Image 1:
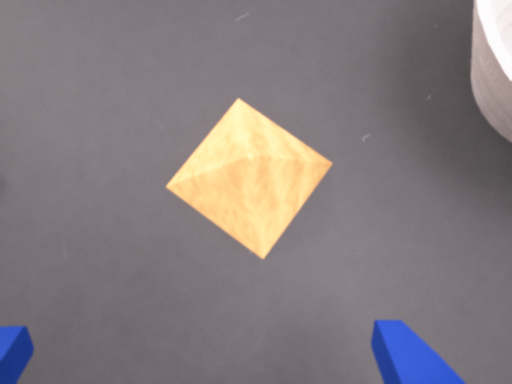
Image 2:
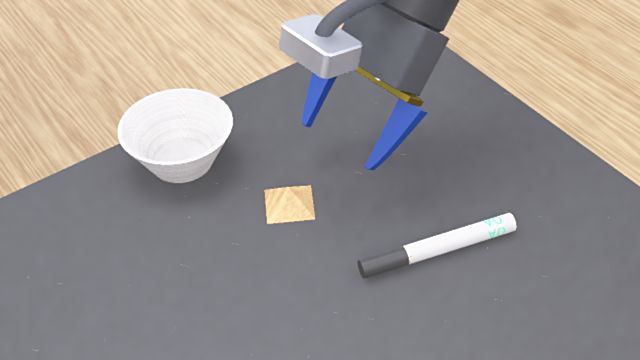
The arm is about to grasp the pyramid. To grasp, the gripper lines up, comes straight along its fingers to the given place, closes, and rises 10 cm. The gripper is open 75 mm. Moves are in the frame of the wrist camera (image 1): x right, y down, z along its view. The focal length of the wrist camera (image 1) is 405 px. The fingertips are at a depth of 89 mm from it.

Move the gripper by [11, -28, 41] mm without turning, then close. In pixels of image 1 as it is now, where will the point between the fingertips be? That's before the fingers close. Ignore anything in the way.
[253, 202]

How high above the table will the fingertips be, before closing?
12 mm

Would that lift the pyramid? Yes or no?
No

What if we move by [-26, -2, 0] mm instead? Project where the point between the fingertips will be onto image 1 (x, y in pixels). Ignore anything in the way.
[86, 322]

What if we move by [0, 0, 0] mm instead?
[203, 335]
